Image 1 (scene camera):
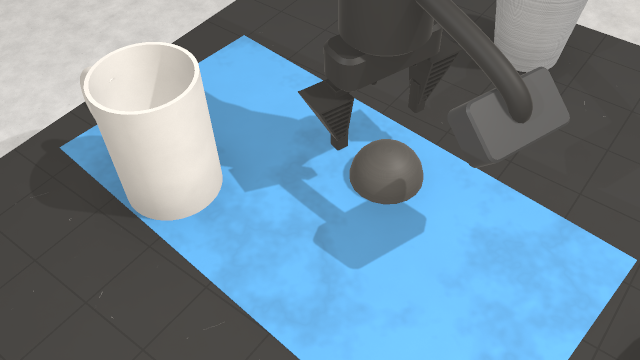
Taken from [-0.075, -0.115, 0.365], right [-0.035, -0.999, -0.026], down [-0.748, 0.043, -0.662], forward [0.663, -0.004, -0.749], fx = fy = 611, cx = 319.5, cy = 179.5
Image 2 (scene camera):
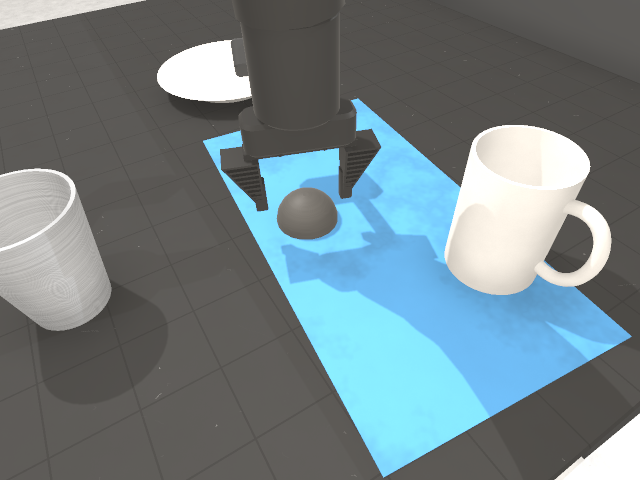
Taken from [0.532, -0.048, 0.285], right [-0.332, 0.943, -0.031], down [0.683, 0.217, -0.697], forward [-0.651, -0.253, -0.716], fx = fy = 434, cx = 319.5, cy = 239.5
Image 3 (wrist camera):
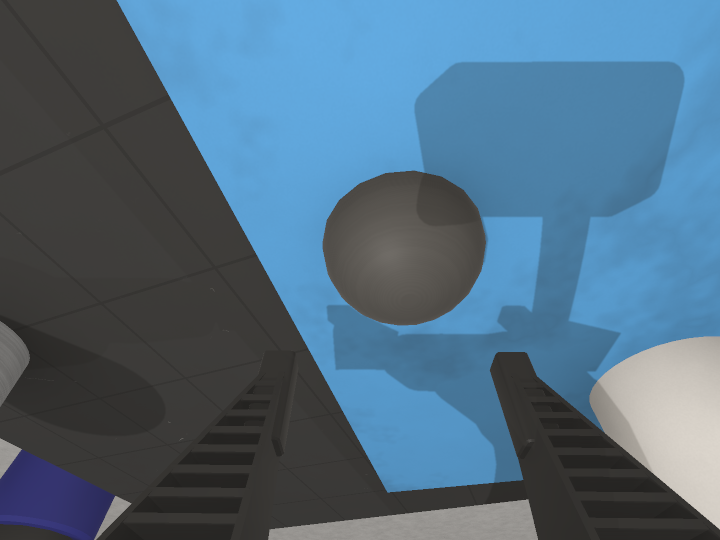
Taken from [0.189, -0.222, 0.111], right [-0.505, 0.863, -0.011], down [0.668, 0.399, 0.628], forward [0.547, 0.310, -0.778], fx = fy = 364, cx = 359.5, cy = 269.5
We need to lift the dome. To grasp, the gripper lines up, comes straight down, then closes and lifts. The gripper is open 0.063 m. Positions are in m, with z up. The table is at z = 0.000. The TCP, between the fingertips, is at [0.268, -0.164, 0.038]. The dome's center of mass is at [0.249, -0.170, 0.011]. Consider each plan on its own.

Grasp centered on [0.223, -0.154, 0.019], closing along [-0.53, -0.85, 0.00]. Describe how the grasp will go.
The fingers miss it, and close on air.

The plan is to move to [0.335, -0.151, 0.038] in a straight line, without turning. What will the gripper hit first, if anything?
Nothing
